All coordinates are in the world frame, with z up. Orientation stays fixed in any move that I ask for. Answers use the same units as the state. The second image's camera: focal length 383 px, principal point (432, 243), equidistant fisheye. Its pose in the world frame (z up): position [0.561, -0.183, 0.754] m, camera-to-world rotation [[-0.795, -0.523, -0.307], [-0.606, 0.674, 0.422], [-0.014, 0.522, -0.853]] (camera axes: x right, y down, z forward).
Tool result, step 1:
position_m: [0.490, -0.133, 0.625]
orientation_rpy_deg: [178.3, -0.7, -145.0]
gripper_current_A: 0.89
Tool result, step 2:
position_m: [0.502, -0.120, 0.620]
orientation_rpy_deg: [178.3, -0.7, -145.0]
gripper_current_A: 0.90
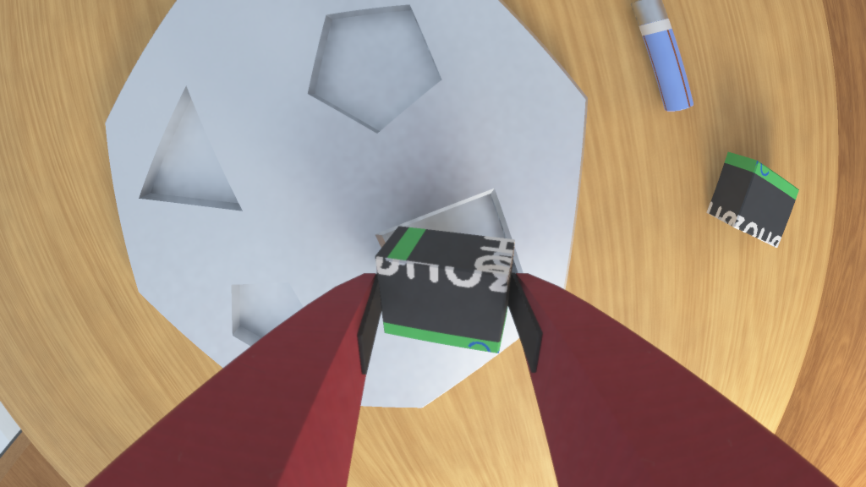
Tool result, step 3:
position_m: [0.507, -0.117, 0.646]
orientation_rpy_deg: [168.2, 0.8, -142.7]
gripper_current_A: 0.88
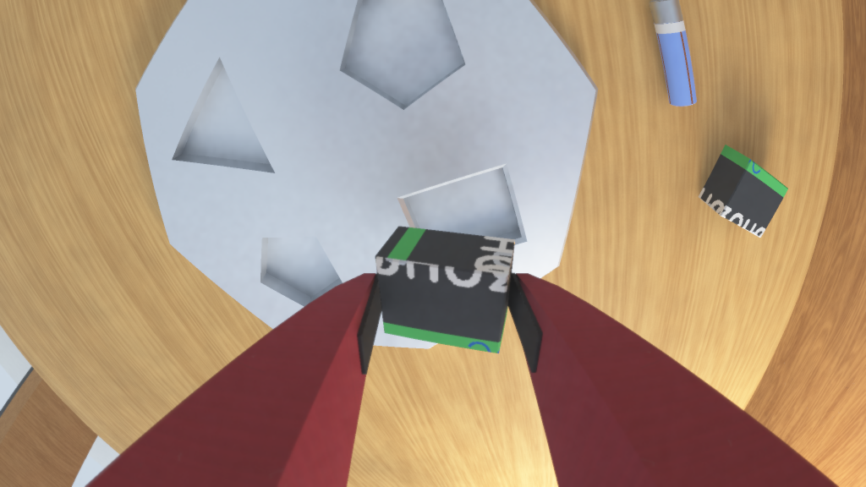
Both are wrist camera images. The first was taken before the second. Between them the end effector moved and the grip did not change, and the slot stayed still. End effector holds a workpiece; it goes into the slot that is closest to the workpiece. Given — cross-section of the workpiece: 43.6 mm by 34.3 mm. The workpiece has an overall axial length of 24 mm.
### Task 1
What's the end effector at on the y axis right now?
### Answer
-0.117 m

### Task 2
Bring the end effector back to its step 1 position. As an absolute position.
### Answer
[0.490, -0.133, 0.625]

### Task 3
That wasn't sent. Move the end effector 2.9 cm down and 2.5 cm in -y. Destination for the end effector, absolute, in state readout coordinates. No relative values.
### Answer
[0.507, -0.142, 0.617]
